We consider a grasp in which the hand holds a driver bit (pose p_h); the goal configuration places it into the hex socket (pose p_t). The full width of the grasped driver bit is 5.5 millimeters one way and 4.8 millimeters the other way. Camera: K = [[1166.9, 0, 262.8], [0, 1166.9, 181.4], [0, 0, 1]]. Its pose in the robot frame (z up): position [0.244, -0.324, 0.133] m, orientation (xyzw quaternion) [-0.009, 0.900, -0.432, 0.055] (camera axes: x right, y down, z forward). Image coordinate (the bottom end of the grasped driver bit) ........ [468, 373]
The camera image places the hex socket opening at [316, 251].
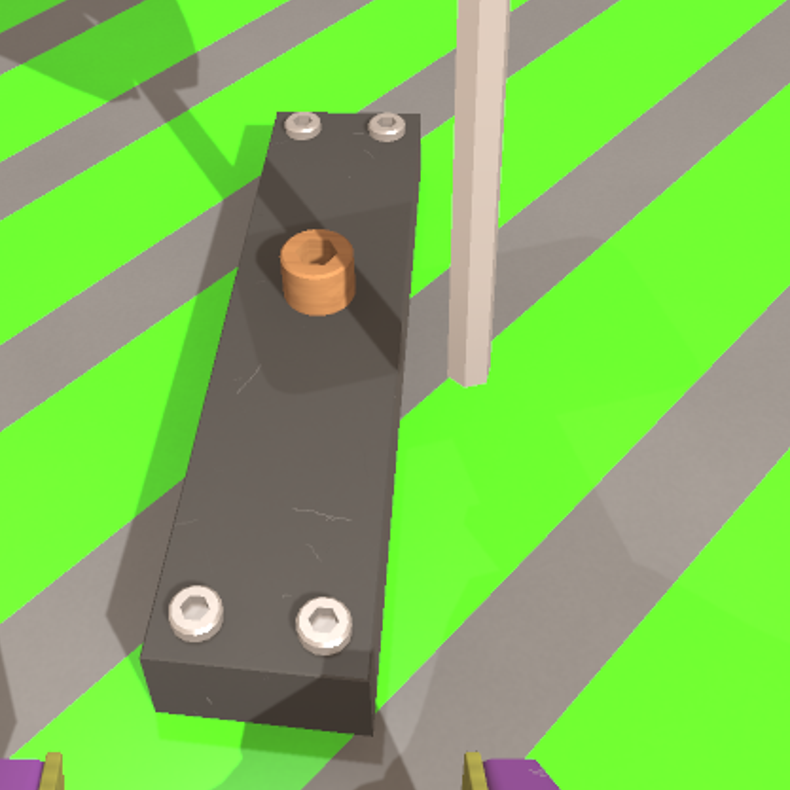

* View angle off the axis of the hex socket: 48°
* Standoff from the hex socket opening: 2.4 mm
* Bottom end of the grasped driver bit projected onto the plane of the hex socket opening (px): [468, 386]

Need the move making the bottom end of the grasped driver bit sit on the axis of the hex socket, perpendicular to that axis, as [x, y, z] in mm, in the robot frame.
[19.7, -25.8, 0.0]

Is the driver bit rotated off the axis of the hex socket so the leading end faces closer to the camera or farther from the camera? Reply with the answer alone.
Closer

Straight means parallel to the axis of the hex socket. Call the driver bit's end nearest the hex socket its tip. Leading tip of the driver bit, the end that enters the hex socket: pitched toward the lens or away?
Toward the lens

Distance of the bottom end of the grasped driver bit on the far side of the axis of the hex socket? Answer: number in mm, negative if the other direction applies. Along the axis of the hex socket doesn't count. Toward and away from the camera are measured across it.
-25.9

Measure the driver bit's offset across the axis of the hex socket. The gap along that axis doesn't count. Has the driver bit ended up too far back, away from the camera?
No

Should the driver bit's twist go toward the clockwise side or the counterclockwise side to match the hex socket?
clockwise

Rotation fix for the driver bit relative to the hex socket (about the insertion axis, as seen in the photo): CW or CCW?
CW

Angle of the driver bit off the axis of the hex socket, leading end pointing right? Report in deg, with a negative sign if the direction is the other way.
-1

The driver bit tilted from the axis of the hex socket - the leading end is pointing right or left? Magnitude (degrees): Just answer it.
Left, 1°

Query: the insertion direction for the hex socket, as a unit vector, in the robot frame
[0.00, 0.00, -1.00]
